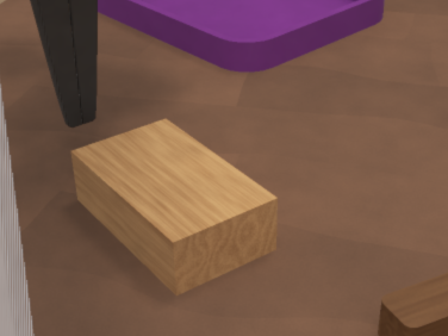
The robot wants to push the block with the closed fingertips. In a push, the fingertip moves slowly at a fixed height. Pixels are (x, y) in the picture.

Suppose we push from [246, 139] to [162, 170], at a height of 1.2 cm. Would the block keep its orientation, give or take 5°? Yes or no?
No

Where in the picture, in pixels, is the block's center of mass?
[170, 198]
